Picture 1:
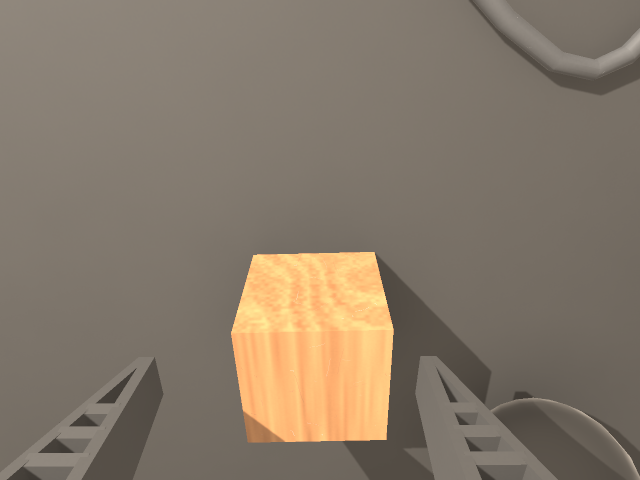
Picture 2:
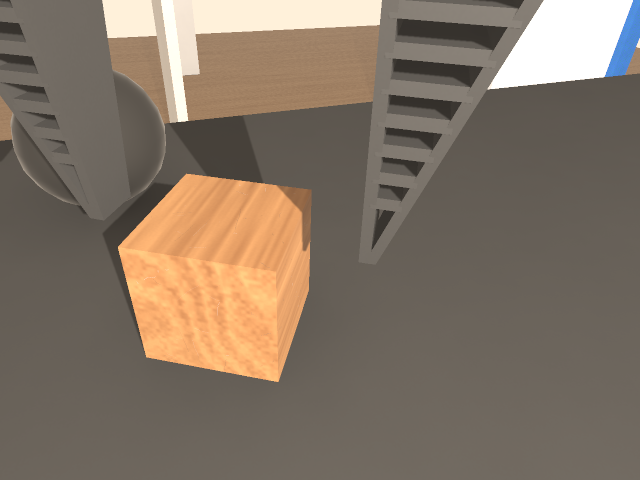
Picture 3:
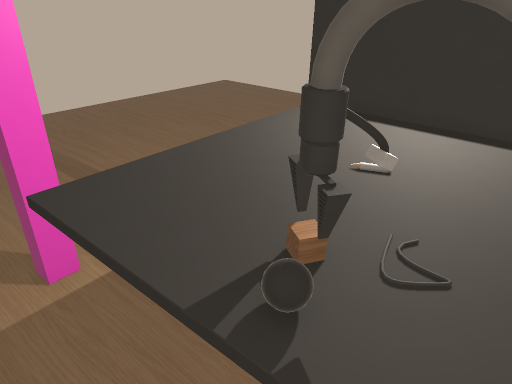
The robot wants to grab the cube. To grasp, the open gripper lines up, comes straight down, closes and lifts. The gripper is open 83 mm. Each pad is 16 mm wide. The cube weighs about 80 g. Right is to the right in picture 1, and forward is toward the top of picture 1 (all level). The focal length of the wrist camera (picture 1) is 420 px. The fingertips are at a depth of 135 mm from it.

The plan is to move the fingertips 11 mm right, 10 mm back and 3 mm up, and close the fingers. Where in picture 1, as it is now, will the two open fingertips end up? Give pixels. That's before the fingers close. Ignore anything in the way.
(195, 405) and (451, 404)

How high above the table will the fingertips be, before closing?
59 mm

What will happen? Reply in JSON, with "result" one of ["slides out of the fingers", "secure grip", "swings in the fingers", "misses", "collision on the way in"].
{"result": "misses"}

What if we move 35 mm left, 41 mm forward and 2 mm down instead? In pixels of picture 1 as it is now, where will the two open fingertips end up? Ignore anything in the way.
(10, 261) and (306, 260)

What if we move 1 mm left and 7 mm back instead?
(159, 392) and (412, 391)

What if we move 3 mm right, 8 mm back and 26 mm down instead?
(192, 342) and (408, 341)
